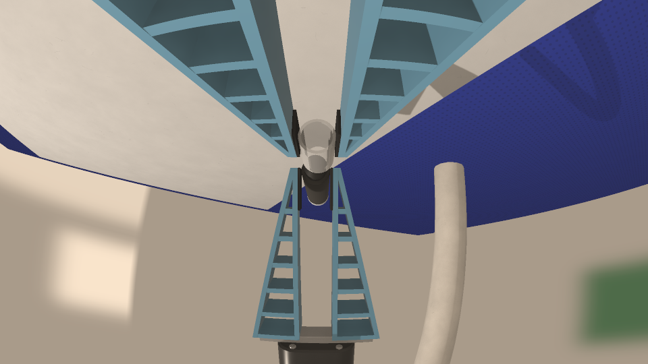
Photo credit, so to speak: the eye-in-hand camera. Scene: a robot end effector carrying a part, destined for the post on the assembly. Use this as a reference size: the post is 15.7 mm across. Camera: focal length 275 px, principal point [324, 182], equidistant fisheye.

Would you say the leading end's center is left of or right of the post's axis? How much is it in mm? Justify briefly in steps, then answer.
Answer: Leading end at [318, 158], post at [315, 164]
Gap along the axis ≈ 11.5 mm
Pushed straight on, it lands at [318, 164]
Its miss has a component of 3.2 px right
Scale that way ≈ 1.52 px/mm
Offset = 3.2 / 1.52 = 2.1 mm
=> 2.1 mm right
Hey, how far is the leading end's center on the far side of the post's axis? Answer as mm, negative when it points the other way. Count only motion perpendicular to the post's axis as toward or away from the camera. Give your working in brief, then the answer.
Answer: Leading end at [318, 158], post at [315, 164]
Gap along the axis ≈ 11.5 mm
Pushed straight on, it lands at [318, 164]
Its miss has a component of 0.5 px closer to the camera
Scale that way ≈ 1.44 px/mm
Offset = 0.5 / 1.44 = 0.3 mm
=> -0.3
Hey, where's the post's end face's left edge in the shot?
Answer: [305, 164]
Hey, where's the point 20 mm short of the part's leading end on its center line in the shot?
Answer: [317, 146]
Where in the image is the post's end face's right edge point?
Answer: [324, 163]
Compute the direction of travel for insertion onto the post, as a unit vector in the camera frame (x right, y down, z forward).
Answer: [0.00, 0.26, 0.97]
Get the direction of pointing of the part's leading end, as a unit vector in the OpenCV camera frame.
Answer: [0.00, 0.26, 0.97]
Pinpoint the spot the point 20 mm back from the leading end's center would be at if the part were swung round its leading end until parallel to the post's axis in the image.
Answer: [317, 146]
